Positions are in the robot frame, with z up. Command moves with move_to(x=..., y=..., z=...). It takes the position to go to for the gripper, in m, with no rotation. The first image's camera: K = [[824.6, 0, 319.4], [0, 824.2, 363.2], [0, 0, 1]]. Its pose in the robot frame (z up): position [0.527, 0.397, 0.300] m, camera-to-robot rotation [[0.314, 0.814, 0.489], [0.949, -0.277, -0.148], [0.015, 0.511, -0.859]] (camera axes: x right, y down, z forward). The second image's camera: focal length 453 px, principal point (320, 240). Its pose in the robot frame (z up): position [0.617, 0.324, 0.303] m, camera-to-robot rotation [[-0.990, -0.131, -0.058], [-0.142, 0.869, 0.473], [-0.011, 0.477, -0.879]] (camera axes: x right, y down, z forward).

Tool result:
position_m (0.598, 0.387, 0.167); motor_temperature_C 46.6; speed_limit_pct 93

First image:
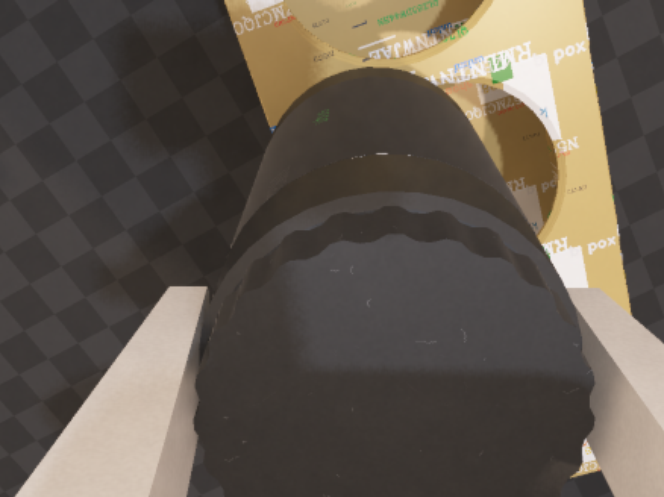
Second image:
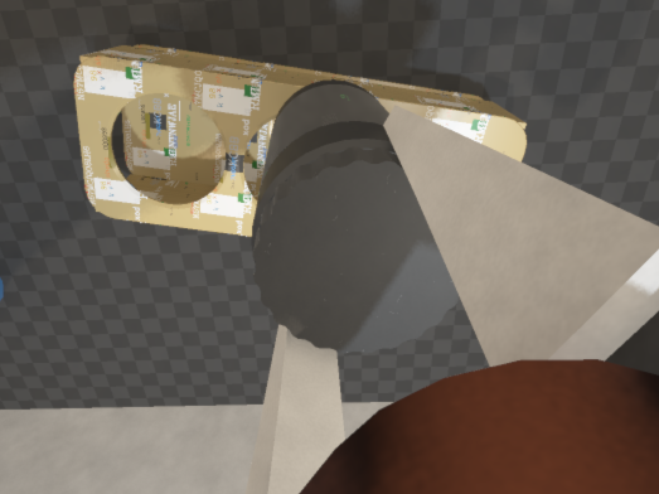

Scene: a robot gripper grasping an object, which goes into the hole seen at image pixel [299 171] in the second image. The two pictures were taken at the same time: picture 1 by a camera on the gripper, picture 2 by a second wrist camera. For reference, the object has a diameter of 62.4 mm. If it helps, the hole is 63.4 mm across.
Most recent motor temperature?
46.6 C

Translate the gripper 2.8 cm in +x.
move_to(x=0.626, y=0.387, z=0.167)

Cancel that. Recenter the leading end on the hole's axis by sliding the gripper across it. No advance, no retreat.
move_to(x=0.612, y=0.409, z=0.167)
